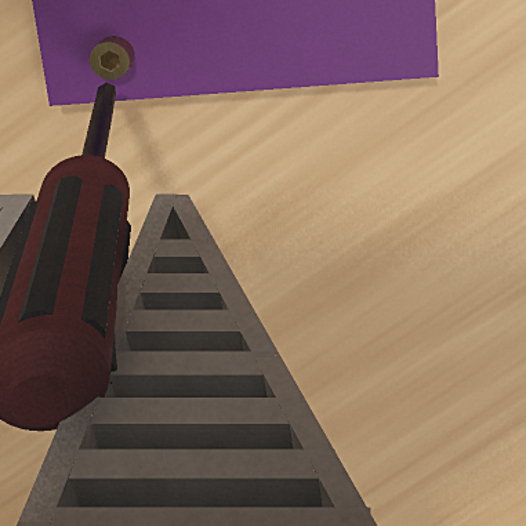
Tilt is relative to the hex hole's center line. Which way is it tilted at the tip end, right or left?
left
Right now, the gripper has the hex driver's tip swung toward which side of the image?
Left
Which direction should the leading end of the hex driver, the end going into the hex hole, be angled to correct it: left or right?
right
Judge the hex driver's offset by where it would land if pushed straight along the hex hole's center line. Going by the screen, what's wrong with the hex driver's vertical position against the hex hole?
It's low
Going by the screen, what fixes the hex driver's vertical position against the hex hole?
Bring it higher
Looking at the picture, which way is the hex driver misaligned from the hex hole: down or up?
Down
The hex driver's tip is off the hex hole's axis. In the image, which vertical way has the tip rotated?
Up
